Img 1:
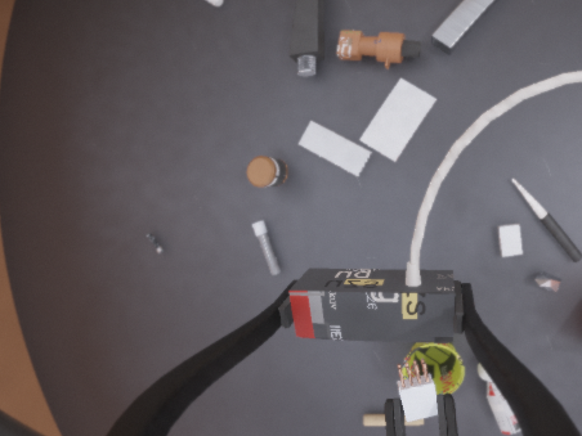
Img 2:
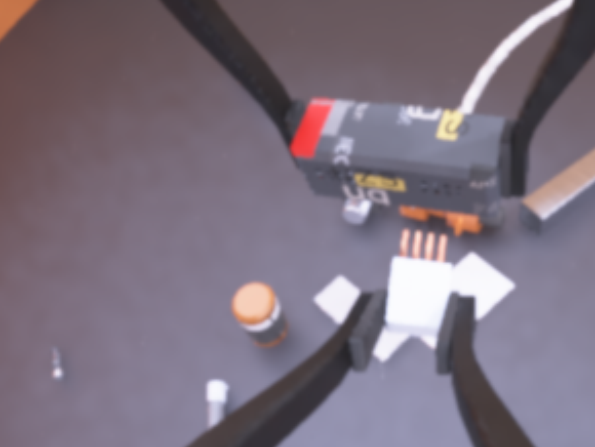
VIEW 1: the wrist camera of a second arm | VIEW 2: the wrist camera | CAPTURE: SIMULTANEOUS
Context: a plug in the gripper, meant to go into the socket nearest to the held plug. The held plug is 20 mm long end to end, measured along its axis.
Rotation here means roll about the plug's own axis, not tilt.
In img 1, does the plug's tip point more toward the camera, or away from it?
Toward

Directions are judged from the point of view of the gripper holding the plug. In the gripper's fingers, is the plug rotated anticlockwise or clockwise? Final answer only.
Clockwise

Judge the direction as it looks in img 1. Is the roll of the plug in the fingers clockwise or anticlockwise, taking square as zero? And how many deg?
Anticlockwise, 14°

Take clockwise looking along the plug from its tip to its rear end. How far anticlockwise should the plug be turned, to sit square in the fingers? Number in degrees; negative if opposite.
-14

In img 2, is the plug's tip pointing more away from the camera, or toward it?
Away

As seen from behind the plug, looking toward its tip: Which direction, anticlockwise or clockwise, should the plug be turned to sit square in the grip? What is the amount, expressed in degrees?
Anticlockwise, 14°
